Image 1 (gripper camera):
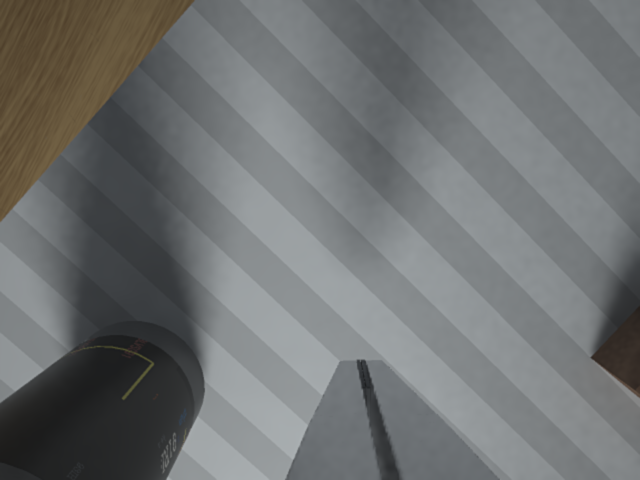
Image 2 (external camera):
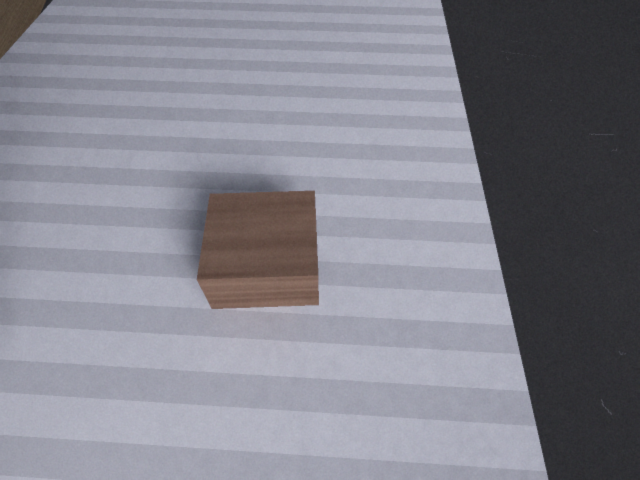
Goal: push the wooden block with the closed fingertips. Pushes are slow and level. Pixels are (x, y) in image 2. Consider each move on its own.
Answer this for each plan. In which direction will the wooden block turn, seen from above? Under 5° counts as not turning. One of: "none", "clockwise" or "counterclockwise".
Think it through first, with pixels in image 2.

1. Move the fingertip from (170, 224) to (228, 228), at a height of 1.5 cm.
Center of mass: (263, 249)
Looking along the push, its line passes 0.8 cm left of the center of mass.
Pushing on the left turns it clockwise.
Answer: clockwise

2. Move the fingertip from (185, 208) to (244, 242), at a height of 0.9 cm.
Center of mass: (263, 249)
The line of the push goes through the center of mass.
The fingertip meets that side 36° from head-on, so it slides along it, and the force ends up left of the center of mass.
That turns it clockwise.
Answer: clockwise

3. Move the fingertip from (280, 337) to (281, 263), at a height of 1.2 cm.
Center of mass: (263, 249)
Looking along the push, its line passes 0.8 cm right of the center of mass.
Pushing on the right turns it counterclockwise.
Answer: counterclockwise

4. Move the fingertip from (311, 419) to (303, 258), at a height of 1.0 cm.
Center of mass: (263, 249)
Looking along the push, its line passes 1.7 cm right of the center of mass.
Pushing on the right turns it counterclockwise.
Answer: counterclockwise

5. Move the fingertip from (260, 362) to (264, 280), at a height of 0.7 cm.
Center of mass: (263, 249)
The line of the push goes through the center of mass.
That leaves almost no lever to turn it.
Answer: none
